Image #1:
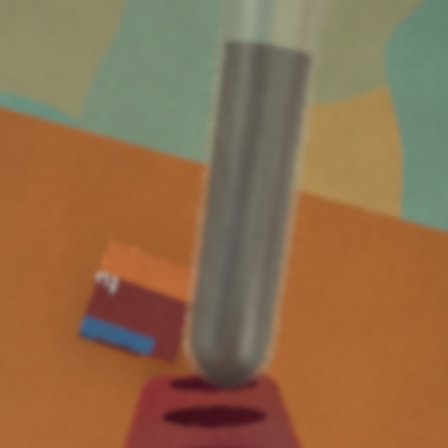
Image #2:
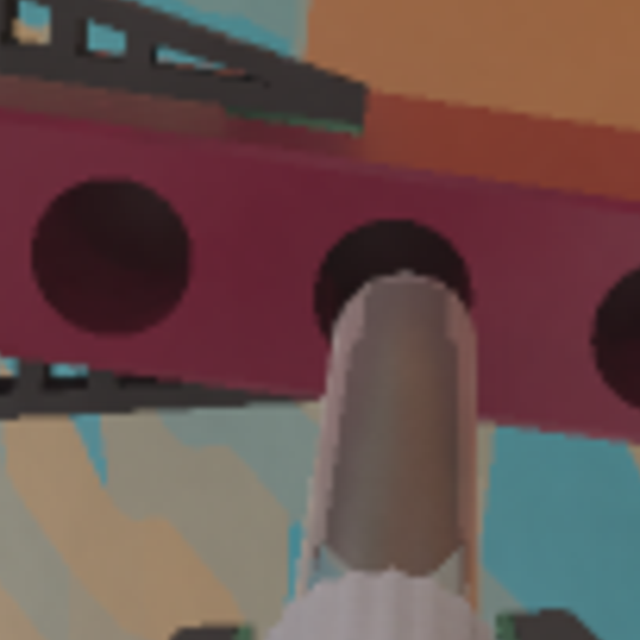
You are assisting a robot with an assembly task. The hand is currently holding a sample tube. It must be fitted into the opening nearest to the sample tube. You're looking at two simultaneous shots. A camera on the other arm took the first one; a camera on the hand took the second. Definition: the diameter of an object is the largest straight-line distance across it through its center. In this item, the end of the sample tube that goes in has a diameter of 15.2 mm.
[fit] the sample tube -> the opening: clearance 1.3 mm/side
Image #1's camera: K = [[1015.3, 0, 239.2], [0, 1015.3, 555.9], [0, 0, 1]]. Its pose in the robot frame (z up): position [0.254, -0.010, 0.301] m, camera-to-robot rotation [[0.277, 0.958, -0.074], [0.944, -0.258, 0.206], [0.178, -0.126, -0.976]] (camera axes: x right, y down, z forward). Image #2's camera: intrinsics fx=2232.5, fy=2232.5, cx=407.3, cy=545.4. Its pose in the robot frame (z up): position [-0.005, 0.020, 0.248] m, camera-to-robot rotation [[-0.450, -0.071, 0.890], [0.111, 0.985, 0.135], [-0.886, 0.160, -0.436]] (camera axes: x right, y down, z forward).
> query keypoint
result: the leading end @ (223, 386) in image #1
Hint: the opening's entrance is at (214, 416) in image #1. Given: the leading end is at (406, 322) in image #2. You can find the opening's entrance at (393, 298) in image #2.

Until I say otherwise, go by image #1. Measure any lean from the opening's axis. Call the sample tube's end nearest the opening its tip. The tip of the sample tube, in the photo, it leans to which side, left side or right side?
left
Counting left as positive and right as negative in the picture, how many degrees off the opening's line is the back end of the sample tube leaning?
-9°
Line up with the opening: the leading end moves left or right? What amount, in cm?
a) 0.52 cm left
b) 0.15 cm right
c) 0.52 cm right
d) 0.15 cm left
d
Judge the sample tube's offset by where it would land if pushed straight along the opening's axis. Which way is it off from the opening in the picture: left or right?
Right
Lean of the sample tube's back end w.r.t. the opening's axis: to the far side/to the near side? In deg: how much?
Near side, 1 deg
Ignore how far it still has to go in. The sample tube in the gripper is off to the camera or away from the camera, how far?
Away from the camera, 1.6 mm.
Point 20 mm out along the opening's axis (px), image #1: (212, 293)
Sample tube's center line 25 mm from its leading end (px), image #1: (244, 231)
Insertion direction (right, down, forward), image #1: [0.01, 0.94, 0.34]
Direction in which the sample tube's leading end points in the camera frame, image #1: [-0.14, 0.93, 0.35]
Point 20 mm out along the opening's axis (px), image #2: (396, 334)
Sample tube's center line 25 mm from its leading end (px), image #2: (400, 407)
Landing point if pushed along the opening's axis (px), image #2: (405, 313)
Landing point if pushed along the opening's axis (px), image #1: (224, 414)
